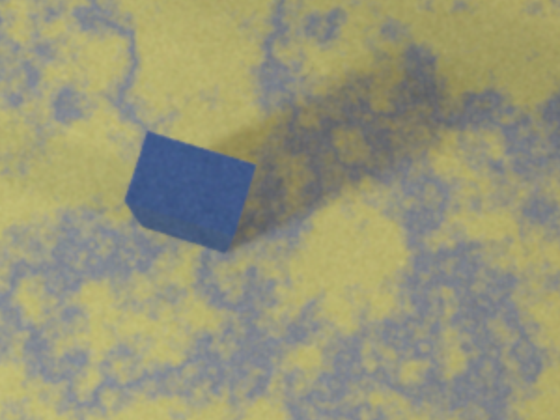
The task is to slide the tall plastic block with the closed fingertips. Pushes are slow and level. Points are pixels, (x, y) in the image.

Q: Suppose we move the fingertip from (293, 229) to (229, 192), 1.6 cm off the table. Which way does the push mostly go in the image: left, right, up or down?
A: left

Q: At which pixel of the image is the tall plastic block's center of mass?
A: (191, 200)

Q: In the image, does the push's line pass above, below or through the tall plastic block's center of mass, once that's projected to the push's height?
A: Above it

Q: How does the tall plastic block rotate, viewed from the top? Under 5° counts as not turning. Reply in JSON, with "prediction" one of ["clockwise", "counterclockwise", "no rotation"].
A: {"prediction": "counterclockwise"}
